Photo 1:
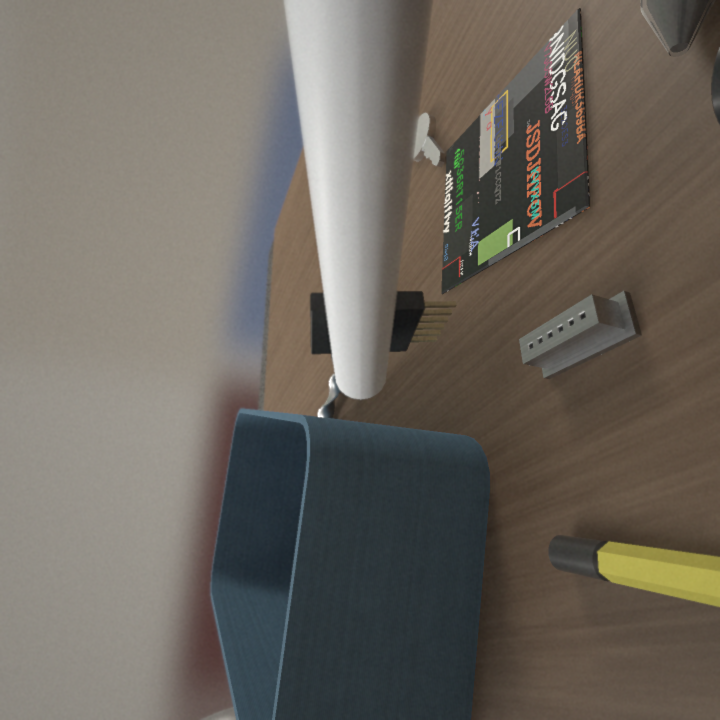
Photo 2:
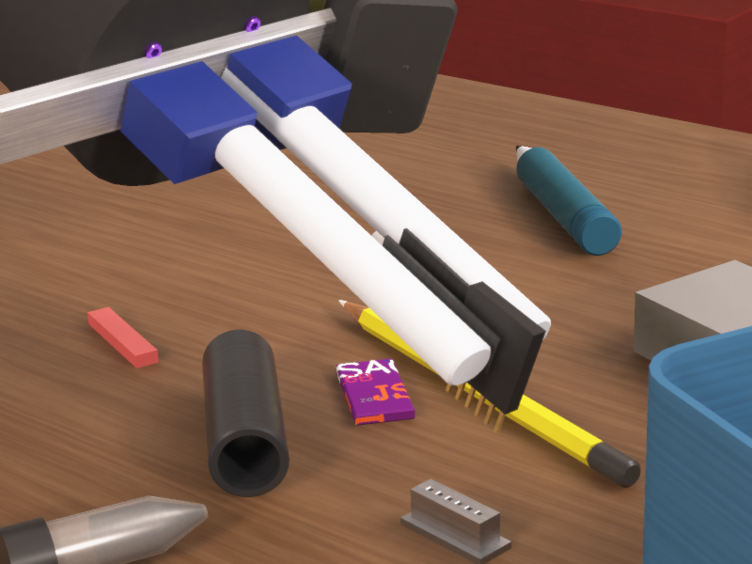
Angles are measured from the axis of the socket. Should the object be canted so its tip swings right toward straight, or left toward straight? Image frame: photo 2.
Right
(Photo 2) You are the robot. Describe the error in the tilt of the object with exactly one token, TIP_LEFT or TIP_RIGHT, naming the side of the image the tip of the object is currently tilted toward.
TIP_LEFT
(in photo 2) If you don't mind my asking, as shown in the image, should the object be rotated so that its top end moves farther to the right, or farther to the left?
Its top end should move 16° farther to the left.
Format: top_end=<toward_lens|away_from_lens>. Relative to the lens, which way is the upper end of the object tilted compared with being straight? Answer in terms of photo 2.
top_end=toward_lens
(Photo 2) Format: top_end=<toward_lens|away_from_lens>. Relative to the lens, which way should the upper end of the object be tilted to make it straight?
top_end=away_from_lens
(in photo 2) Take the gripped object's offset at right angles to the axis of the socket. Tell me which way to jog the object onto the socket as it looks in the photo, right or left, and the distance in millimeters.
Left, 4.7 millimeters
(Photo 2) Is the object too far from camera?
No
